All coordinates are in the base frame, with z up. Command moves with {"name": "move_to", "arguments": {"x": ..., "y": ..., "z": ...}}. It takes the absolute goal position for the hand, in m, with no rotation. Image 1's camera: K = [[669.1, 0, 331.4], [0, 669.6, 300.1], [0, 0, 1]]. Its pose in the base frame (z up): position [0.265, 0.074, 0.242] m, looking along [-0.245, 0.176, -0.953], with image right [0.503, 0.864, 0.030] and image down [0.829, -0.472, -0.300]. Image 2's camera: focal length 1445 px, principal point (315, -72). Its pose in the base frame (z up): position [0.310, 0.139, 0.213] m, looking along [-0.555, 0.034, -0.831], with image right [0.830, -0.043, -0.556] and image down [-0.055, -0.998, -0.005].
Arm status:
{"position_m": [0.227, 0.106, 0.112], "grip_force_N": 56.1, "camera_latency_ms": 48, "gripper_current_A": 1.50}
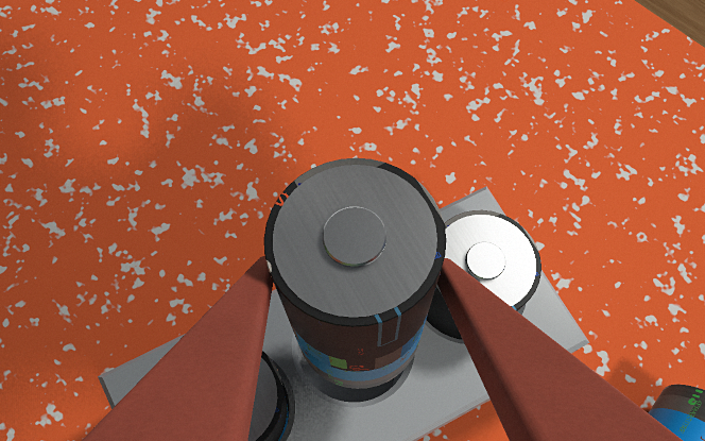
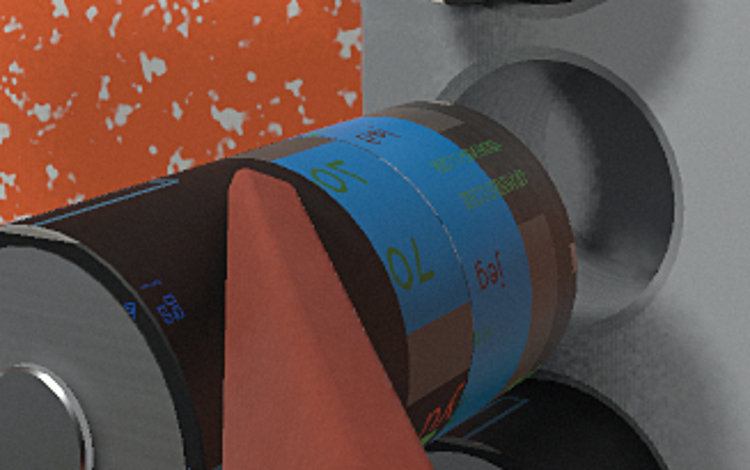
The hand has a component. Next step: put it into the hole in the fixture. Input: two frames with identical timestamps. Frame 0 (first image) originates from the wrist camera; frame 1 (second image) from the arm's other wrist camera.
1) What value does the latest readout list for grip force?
56.1 N
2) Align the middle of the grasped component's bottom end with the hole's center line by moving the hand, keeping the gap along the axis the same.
{"name": "move_to", "arguments": {"x": 0.225, "y": 0.107, "z": 0.112}}
